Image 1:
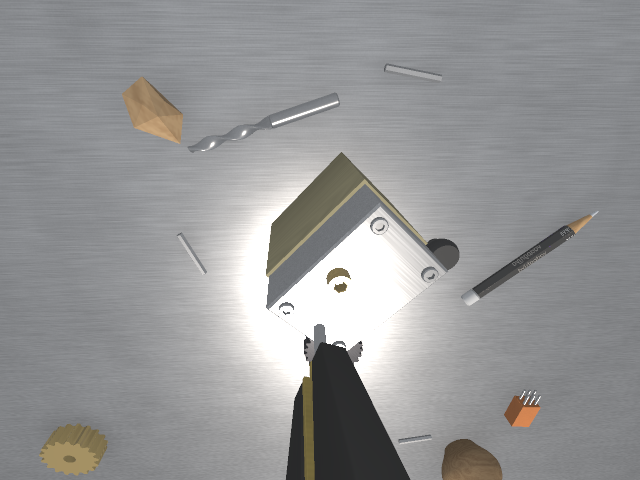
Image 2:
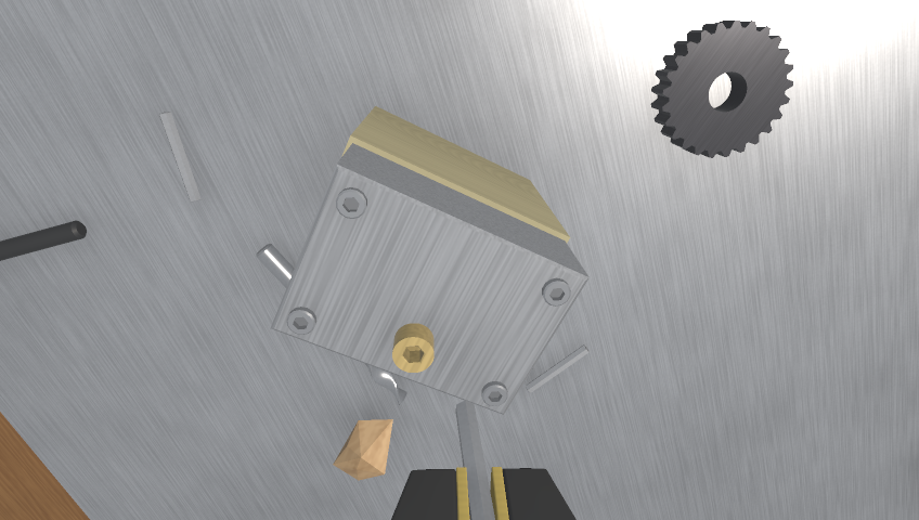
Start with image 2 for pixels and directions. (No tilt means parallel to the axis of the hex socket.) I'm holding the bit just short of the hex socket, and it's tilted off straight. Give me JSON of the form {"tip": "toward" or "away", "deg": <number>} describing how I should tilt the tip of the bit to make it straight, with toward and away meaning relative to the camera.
{"tip": "away", "deg": 2}
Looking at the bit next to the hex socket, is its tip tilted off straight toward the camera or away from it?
Its tip is tilted off toward the camera.
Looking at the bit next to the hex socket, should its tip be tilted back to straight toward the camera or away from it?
Its tip should be tilted back away from the camera.
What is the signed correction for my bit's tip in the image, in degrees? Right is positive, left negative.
3°
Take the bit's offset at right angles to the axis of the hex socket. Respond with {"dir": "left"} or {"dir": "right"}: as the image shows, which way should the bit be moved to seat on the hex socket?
{"dir": "left"}
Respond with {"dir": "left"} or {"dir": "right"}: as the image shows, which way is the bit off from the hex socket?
{"dir": "right"}
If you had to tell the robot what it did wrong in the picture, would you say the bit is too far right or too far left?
I'd say it's too far right.
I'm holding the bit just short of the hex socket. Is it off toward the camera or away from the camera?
It's off away from the camera.
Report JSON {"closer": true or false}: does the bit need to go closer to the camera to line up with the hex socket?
{"closer": true}
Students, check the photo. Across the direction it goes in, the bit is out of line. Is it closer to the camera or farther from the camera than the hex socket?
Farther
